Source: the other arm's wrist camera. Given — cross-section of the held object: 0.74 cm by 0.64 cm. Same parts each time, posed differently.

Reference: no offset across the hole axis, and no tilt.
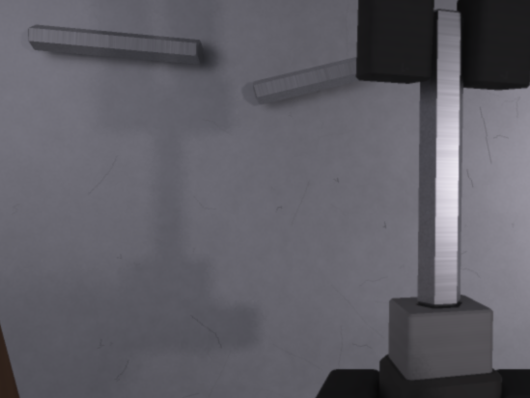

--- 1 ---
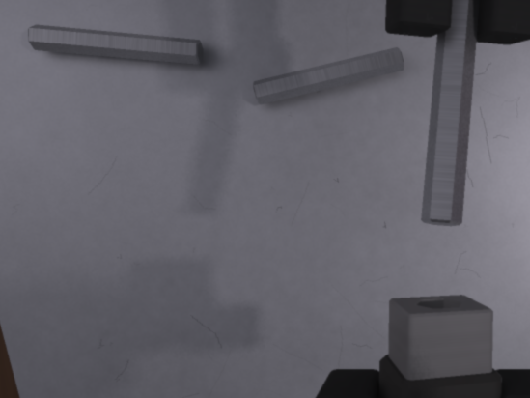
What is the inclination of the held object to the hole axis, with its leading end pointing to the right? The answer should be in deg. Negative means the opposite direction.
-4
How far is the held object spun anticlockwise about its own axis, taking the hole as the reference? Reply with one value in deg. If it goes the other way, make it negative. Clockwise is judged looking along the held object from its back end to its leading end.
-23
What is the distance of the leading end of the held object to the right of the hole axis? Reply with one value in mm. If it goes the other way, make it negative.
0.2
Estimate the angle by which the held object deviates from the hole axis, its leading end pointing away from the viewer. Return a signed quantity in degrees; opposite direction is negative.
-9

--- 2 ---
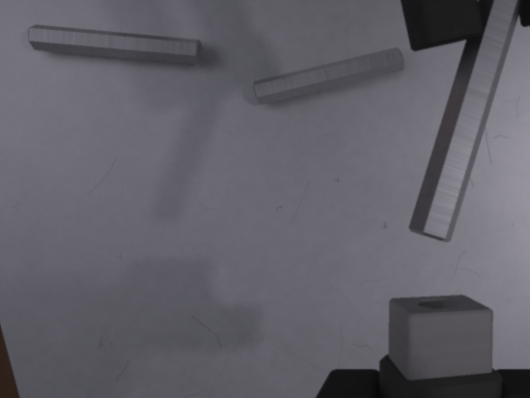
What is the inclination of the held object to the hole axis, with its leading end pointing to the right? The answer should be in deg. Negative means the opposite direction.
-16
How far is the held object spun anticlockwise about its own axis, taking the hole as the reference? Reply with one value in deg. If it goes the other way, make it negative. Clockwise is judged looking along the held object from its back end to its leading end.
-5
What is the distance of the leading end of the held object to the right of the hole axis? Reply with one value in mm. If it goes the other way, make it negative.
-1.8
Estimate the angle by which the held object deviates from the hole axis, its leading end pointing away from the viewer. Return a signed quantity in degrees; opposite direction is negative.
-6

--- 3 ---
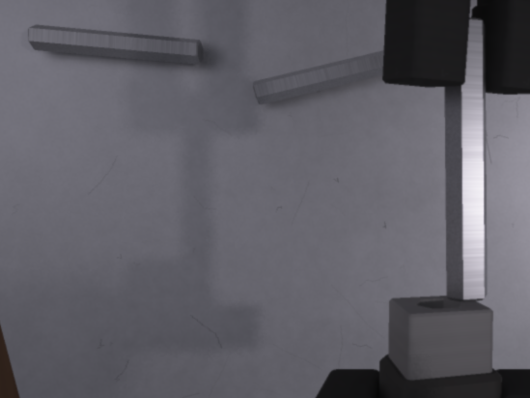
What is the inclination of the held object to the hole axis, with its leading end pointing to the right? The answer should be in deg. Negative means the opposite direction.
1
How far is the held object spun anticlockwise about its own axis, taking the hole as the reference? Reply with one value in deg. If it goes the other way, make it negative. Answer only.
-1
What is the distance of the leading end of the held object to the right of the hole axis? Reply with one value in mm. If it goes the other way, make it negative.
4.6
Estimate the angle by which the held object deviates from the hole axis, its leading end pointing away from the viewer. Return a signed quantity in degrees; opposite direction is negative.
-1

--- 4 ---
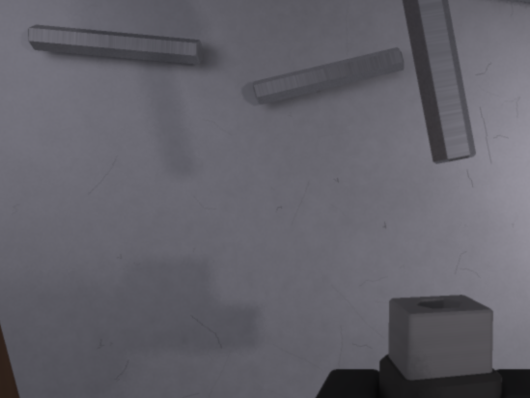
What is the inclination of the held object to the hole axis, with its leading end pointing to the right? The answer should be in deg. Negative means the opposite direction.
11
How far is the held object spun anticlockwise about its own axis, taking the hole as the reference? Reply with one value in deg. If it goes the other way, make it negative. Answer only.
-8
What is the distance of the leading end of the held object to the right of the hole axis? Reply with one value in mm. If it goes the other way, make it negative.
2.3
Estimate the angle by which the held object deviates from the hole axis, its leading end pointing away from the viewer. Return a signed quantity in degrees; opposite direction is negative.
3

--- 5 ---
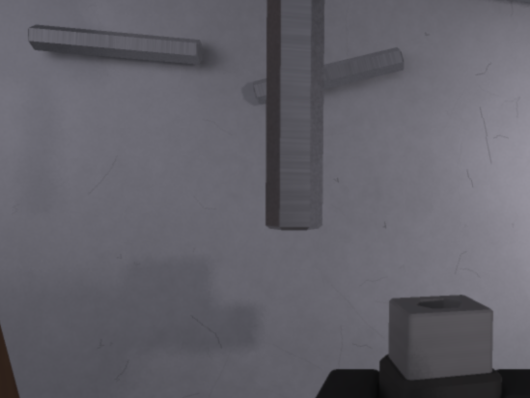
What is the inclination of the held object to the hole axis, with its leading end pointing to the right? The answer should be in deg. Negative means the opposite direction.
0
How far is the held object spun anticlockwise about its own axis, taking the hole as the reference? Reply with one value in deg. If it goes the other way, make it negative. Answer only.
-3
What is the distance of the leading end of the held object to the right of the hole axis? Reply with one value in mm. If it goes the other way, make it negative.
-21.2
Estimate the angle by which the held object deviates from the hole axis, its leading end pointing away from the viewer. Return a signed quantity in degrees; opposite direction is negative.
0

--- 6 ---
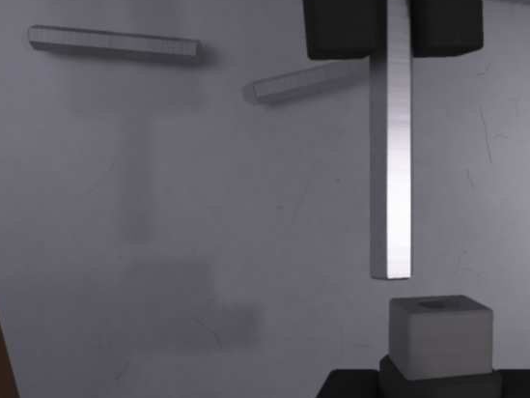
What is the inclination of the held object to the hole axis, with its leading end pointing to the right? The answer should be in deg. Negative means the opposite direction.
1
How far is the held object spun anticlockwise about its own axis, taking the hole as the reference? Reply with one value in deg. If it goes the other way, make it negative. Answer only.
7
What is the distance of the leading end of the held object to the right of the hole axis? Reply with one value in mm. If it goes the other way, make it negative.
-7.6
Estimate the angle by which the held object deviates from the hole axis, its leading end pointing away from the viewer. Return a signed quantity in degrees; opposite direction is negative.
-2

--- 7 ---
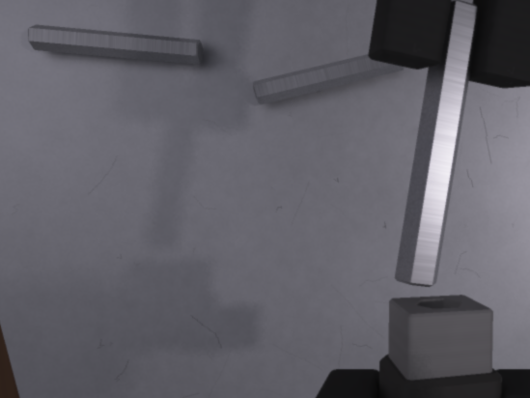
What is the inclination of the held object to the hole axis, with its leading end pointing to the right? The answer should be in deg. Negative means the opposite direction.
-8
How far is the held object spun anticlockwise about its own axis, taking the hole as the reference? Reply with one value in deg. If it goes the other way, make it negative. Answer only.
1
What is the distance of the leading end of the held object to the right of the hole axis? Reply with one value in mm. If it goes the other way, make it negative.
-3.9
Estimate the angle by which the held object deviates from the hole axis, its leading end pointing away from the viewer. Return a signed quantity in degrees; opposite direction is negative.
-2
